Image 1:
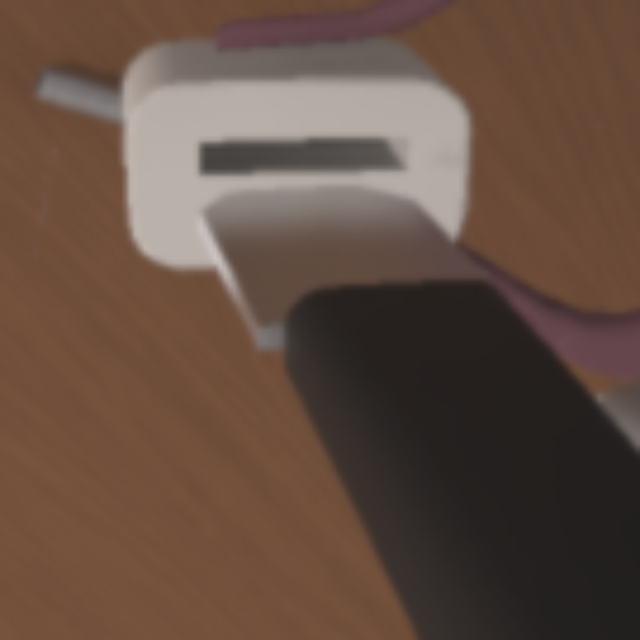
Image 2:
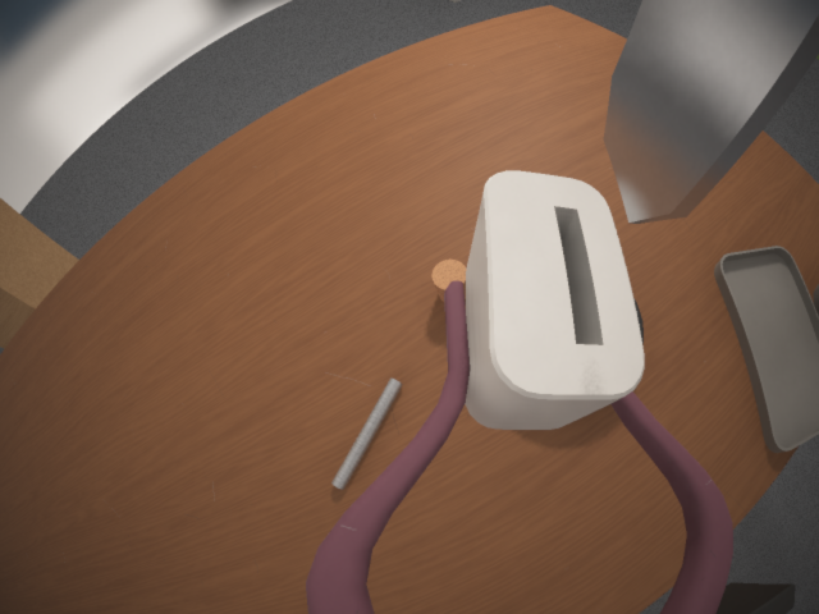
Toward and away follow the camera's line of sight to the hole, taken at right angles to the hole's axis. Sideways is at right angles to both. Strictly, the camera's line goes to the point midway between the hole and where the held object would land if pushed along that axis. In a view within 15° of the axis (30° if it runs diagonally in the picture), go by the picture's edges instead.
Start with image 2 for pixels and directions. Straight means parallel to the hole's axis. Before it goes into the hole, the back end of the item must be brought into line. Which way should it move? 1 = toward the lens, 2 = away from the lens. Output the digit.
2

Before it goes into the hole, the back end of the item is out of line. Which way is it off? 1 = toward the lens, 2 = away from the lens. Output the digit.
1

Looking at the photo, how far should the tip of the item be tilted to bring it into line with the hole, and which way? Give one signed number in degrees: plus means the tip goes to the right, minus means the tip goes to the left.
3.3°

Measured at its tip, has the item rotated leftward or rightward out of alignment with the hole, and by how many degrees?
Leftward, 3.3°

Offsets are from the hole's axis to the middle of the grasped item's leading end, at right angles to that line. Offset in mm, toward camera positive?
-3.2 mm

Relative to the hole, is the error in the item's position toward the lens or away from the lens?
Away from the lens

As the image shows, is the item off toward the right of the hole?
No
